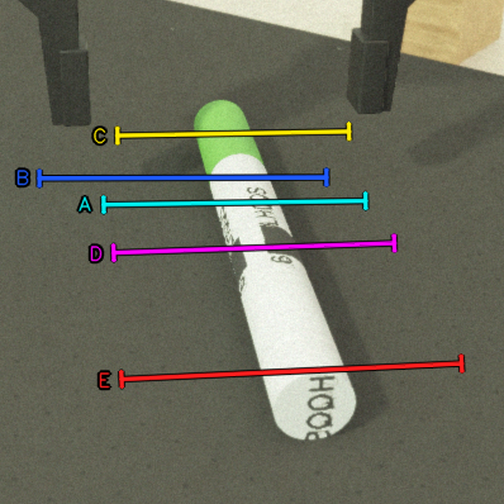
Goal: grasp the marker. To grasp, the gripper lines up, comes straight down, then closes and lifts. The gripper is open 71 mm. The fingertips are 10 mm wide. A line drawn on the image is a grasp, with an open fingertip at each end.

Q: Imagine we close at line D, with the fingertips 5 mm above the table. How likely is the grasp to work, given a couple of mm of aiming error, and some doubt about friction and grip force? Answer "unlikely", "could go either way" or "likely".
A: likely
